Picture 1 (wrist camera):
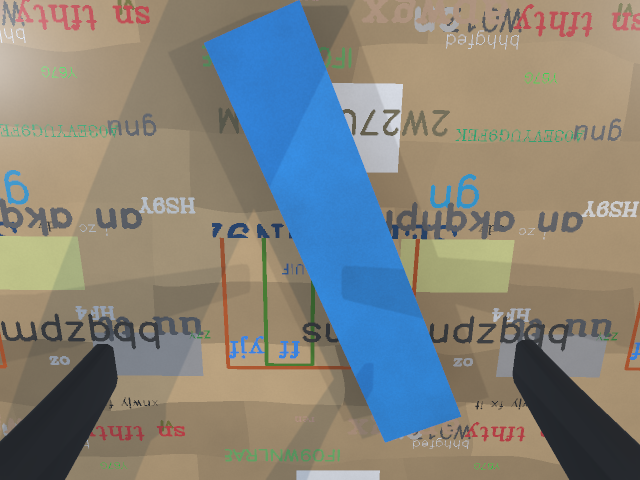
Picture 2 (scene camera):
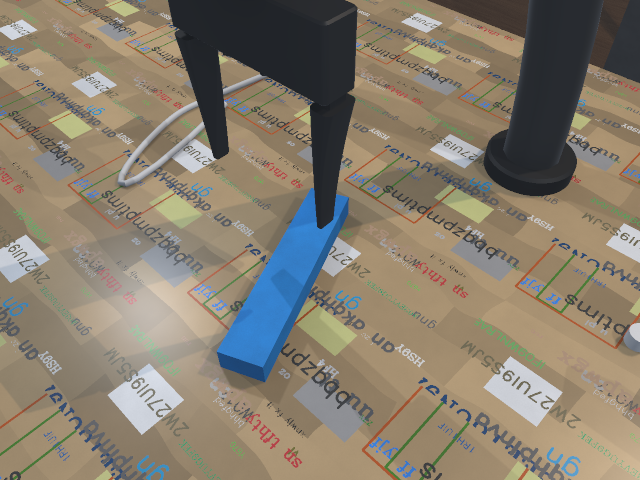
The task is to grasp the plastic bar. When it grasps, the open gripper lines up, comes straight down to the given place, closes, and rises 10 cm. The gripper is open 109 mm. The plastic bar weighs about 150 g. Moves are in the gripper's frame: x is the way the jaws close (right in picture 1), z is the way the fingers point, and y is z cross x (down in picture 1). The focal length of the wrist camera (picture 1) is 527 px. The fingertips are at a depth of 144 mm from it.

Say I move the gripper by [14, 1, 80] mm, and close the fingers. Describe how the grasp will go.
The fingers miss it, and close on air.

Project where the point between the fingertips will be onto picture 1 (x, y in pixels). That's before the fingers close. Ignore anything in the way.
[348, 259]

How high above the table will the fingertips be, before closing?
25 mm
